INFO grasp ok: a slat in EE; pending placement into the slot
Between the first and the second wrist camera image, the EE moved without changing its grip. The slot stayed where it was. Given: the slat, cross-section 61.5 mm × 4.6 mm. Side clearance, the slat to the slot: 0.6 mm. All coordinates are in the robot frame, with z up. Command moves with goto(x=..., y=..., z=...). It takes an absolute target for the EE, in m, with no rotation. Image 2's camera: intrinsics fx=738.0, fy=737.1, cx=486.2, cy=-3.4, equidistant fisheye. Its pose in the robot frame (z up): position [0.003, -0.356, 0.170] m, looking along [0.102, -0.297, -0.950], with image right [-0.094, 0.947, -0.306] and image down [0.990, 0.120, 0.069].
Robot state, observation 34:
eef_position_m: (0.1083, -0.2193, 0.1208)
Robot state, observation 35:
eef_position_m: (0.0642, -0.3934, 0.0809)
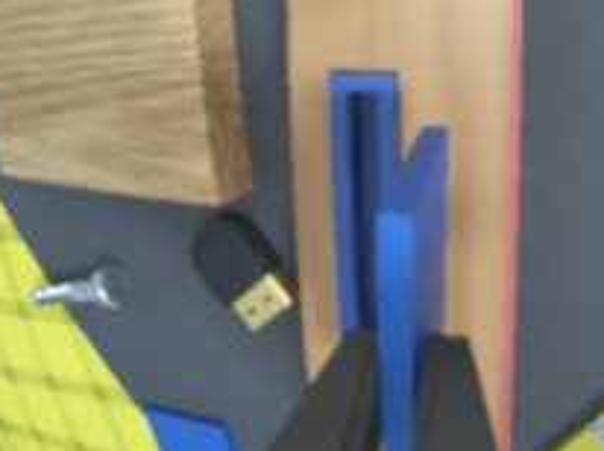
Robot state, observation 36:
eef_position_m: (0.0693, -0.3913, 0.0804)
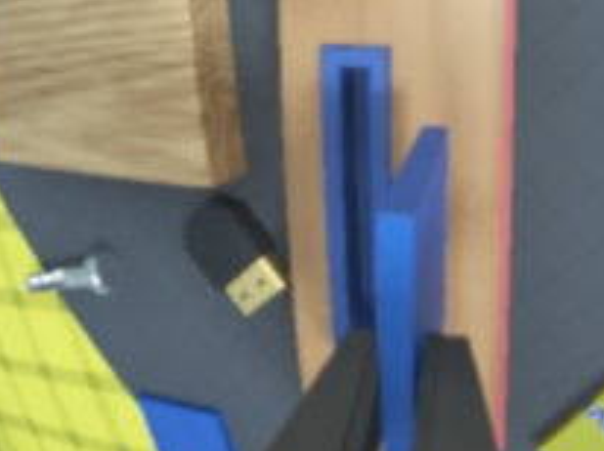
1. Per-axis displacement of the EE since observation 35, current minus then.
(0.0051, 0.0021, -0.0005)
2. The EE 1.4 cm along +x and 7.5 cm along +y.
goto(x=0.0833, y=-0.3163, z=0.0804)
